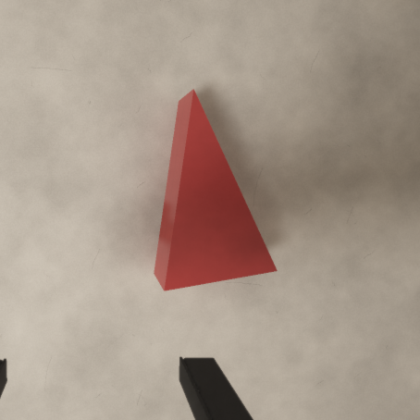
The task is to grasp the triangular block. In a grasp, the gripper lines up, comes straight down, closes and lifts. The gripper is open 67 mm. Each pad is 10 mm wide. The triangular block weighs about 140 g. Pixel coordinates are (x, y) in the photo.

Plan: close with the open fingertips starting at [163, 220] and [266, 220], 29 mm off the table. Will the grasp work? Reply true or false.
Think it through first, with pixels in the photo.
Way in: clear.
The fingers overlap it by 8 mm from their tips.
Width at the pads: 53 mm
Once gripped, the pads press on it about 15° from head-on.
Weight: about 140 g
Center of mass: [202, 215], 2 mm horizontally from the middle of where it's gripped
The pads can hold that.
Answer: true
